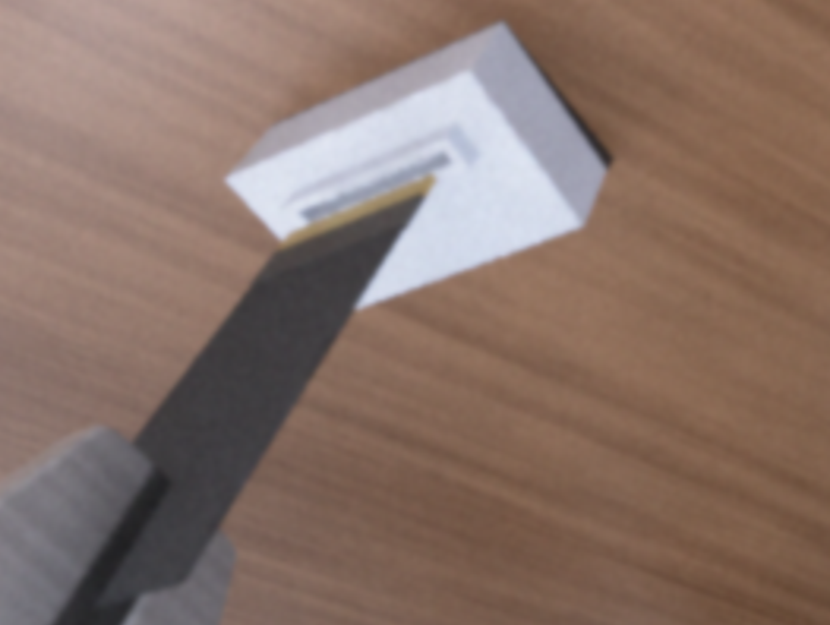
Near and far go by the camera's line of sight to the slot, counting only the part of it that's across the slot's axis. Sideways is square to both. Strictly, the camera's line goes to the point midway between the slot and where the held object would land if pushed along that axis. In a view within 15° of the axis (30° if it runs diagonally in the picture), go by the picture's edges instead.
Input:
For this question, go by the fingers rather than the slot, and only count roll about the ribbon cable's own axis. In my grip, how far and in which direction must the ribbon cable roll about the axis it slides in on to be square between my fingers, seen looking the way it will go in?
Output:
4° clockwise
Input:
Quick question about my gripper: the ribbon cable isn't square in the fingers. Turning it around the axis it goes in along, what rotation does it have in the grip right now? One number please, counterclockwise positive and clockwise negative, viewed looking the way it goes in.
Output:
4°
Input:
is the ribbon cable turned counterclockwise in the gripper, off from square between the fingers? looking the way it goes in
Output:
yes
